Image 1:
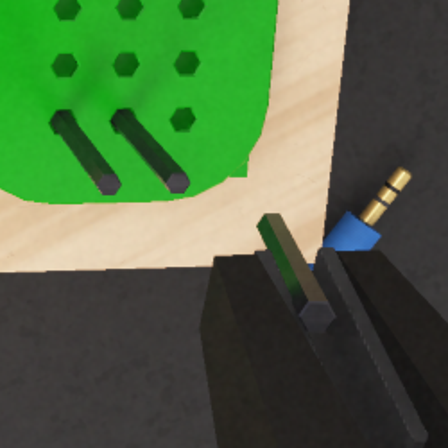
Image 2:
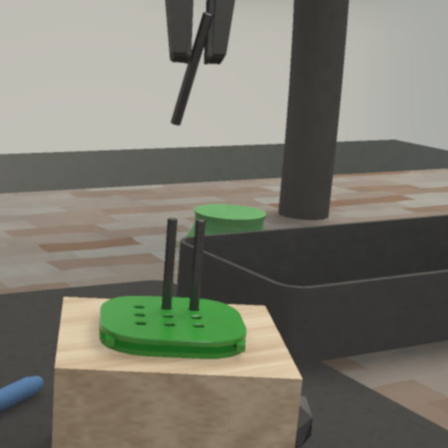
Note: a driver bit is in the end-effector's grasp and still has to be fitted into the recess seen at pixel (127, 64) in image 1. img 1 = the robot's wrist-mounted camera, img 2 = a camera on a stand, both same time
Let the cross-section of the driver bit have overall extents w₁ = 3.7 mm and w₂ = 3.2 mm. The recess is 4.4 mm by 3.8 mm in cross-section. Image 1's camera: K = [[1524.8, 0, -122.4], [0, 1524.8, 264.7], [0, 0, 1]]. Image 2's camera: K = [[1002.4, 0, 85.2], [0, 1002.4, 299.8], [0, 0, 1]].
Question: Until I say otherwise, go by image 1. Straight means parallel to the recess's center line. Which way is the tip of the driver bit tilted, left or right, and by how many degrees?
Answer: Right, 12 degrees

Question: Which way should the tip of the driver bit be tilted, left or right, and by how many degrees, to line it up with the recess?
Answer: Left, 12 degrees

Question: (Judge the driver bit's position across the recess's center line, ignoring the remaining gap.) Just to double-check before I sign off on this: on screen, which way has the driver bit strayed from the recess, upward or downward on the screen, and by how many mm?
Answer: Downward, 4 mm

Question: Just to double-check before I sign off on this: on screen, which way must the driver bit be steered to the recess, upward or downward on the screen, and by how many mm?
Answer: Upward, 4 mm

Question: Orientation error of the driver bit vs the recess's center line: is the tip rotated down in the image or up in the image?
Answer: Down

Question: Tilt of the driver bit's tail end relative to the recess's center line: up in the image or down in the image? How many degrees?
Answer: Up, 6°
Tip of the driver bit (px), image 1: (271,225)
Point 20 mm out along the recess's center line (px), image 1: (158,96)
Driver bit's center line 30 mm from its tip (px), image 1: (306,294)
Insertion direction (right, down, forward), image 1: [-0.09, -0.36, 0.93]
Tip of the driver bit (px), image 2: (175,124)
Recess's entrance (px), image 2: (167,316)
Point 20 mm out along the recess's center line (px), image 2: (171,262)
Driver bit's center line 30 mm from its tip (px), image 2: (201,37)
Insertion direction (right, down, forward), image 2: [-0.04, 0.95, 0.30]
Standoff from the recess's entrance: 68 mm
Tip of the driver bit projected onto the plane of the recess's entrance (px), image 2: (162,312)
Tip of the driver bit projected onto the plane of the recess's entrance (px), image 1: (136,87)
